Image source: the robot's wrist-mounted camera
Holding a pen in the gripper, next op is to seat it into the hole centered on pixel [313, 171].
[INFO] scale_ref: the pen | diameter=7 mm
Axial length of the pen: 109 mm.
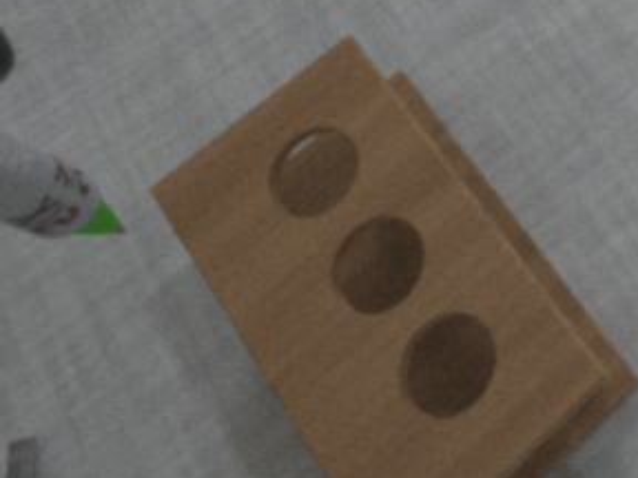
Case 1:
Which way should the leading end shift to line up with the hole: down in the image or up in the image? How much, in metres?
Up, 0.014 m
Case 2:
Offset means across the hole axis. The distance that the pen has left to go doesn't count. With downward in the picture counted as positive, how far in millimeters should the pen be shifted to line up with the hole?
-14 mm
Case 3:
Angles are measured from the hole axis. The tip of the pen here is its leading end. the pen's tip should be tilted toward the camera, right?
yes
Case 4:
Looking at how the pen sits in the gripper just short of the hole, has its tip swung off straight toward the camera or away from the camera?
Its tip has swung 10° away from the camera.
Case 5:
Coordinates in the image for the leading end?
(122, 231)
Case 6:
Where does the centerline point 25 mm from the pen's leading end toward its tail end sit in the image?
(17, 183)
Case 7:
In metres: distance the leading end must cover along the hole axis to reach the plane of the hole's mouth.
0.037 m
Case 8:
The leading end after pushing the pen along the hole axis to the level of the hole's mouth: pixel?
(280, 270)
